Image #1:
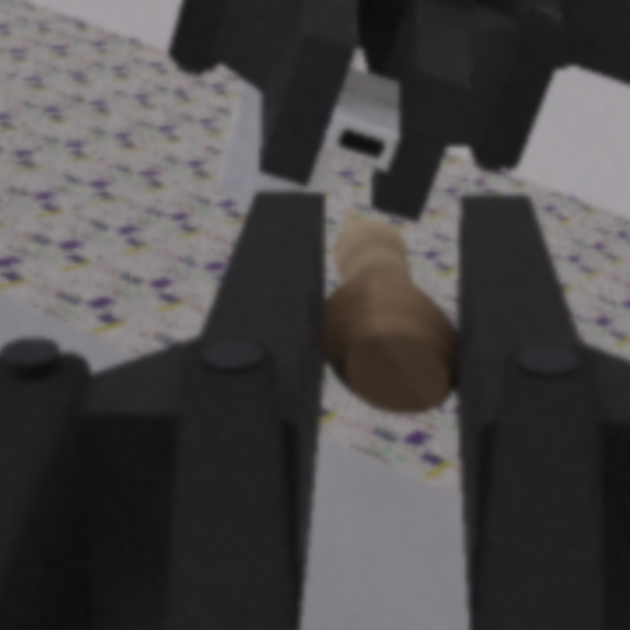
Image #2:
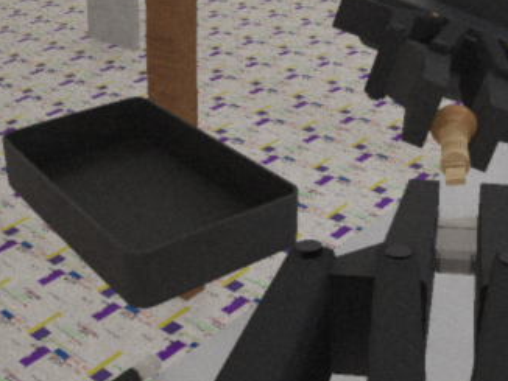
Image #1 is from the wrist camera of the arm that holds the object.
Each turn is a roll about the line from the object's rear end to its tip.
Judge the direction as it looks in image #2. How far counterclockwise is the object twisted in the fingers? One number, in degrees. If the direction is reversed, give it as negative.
26

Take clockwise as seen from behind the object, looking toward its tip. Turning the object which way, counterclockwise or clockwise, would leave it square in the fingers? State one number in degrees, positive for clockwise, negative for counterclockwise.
-26

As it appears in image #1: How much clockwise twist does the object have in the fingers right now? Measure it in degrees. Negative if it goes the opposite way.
26
